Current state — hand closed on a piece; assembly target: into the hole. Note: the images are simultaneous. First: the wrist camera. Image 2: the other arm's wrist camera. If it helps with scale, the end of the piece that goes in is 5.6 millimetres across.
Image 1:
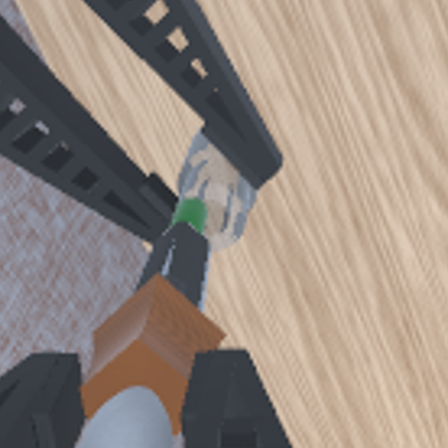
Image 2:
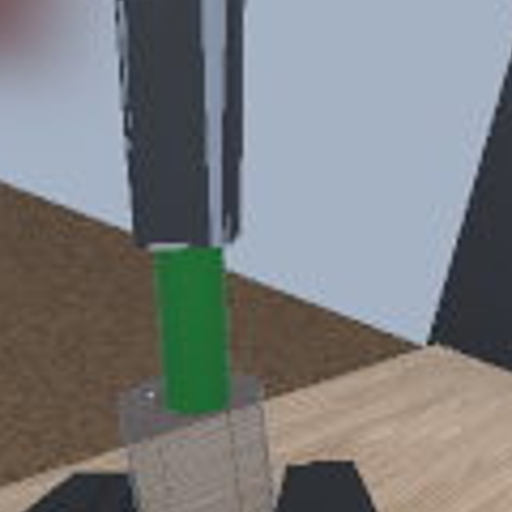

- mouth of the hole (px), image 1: [210, 218]
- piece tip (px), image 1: [192, 211]
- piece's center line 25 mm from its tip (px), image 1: [172, 282]
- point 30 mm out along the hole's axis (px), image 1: [192, 293]
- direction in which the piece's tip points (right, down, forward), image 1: [0.03, -0.44, 0.90]
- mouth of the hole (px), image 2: [189, 394]
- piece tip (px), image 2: [198, 403]
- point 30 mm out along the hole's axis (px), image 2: [146, 36]
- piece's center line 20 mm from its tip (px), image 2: [185, 159]
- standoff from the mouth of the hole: 0.3 mm
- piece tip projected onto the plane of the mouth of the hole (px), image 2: [198, 406]
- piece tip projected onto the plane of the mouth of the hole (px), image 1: [192, 211]
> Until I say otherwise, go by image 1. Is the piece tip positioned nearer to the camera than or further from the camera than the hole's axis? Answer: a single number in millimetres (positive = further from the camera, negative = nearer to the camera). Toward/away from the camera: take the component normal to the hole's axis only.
-0.4
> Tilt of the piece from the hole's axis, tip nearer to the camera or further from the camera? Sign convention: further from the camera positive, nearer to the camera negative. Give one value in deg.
-4
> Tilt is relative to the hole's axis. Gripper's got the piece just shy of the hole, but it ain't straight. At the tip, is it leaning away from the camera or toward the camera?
Toward
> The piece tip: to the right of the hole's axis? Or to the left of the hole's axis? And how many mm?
3.3 mm left
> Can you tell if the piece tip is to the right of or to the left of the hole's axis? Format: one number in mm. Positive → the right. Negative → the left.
-3.3
